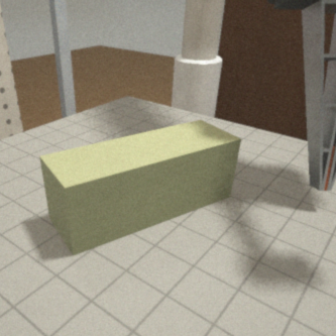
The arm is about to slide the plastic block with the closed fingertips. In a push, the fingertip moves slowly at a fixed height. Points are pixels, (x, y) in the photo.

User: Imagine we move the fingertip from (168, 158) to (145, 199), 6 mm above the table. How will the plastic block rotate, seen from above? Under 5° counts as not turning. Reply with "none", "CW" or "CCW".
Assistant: CW
